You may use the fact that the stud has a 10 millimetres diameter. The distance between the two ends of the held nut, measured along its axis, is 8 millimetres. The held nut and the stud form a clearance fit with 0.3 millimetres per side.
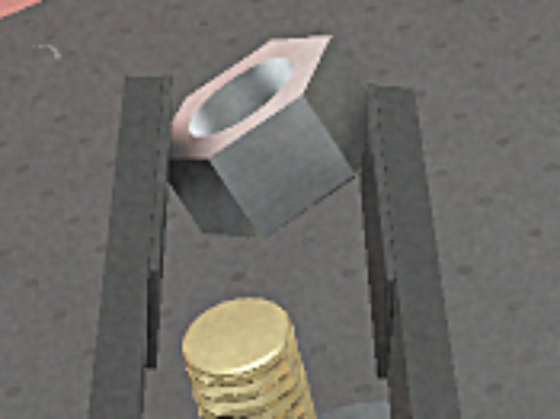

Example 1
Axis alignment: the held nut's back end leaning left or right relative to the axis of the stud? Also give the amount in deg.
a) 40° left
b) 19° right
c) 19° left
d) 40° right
c

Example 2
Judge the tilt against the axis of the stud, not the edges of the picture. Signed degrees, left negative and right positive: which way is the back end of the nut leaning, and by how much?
-19°

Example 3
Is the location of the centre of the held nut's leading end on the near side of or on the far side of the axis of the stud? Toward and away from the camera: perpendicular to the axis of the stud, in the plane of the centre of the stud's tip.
Far side

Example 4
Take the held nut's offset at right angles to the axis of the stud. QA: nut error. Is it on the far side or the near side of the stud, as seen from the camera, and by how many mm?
Far side, 3 mm

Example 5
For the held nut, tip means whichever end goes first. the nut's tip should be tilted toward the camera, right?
no

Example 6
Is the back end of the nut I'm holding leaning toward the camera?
No.

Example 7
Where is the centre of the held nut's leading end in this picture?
(294, 175)

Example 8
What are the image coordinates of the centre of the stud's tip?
(235, 332)

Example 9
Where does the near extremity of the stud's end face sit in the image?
(243, 368)

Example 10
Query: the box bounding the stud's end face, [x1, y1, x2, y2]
[182, 296, 289, 371]

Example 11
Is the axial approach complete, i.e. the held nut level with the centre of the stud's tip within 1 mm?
No

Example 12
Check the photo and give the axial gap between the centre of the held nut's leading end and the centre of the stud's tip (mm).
11

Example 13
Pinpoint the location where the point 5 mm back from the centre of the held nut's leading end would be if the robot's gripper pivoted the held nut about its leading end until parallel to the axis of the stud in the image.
(281, 125)

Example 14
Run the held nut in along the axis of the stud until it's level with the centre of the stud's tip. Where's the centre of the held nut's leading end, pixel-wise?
(321, 284)
